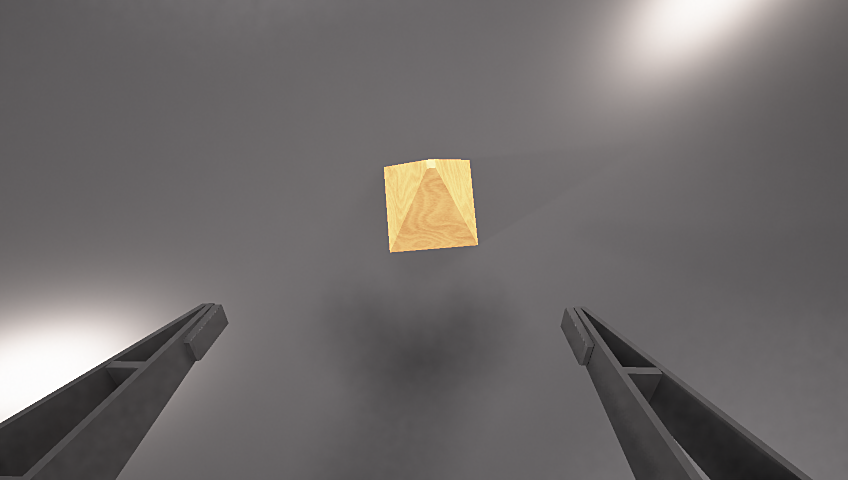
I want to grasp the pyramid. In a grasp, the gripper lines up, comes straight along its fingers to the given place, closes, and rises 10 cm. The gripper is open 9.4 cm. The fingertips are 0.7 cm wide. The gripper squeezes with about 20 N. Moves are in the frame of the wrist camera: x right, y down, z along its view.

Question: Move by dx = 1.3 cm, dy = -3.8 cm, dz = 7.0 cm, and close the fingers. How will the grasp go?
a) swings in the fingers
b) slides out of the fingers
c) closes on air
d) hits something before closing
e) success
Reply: e

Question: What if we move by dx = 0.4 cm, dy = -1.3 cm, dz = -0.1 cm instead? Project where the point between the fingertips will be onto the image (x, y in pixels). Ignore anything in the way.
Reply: (405, 269)

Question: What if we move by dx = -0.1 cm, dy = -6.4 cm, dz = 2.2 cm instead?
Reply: (394, 115)

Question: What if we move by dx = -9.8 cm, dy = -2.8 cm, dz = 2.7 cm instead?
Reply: (128, 220)

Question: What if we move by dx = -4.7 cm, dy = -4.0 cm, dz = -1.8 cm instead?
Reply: (179, 156)
